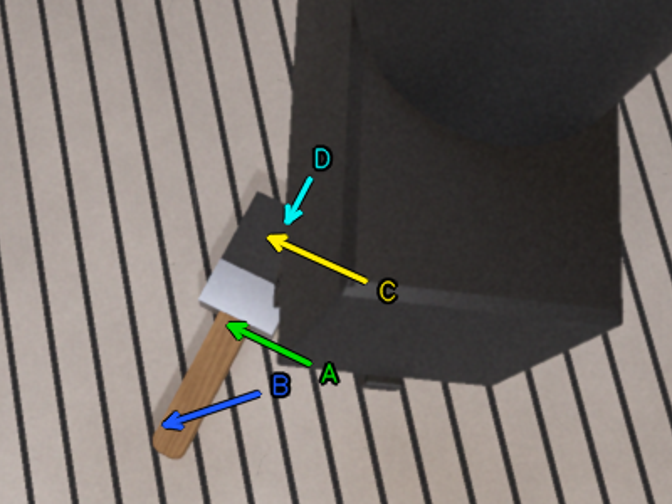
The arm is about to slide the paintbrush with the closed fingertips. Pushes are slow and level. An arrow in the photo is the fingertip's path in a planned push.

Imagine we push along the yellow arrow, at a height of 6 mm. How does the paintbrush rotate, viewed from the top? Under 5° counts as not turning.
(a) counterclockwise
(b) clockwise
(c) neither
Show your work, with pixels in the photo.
The push goes from (365, 281) to (270, 237).
In the photo, it goes mostly left.
The center of mass is at (240, 309).
The push's line passes above the center of mass.
Pushing left, above the center of mass, turns it counterclockwise.
Answer: a
